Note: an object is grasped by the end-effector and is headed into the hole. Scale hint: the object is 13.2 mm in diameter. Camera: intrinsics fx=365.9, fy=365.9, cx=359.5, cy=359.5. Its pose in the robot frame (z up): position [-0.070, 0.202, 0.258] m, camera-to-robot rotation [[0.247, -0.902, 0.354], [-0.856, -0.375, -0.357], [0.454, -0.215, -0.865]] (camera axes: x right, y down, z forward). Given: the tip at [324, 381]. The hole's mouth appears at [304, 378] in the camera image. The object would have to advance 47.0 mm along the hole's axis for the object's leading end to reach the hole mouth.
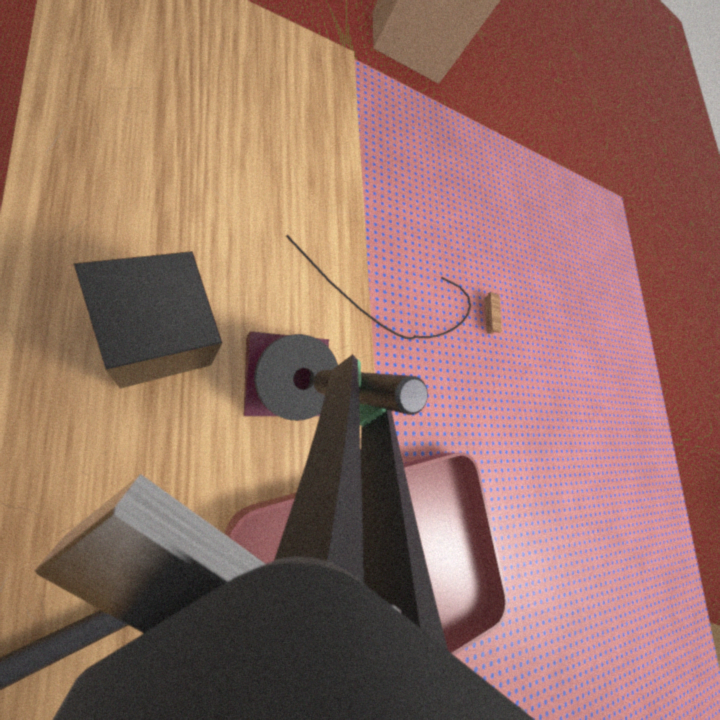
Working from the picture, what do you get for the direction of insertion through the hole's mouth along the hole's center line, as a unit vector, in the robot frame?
[0.21, 0.07, -0.98]
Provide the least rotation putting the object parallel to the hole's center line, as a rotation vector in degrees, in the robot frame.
[0, 0, 0]
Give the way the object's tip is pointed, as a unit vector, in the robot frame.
[0.21, 0.07, -0.98]
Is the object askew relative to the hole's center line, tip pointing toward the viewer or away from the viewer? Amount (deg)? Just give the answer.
0°
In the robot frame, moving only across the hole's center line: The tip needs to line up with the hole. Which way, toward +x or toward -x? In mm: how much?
+x, 0.9 mm
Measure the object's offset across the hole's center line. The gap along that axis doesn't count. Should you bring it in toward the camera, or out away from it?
Out away from it
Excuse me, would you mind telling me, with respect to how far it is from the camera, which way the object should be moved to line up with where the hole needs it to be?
Farther from the camera
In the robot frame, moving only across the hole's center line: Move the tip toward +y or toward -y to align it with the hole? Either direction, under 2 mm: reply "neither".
-y
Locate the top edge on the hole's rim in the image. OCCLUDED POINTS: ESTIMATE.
[306, 367]
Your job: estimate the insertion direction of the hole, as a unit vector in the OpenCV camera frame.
[-0.45, 0.00, 0.89]
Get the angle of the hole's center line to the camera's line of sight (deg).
18°
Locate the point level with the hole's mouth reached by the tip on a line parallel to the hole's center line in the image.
[297, 377]
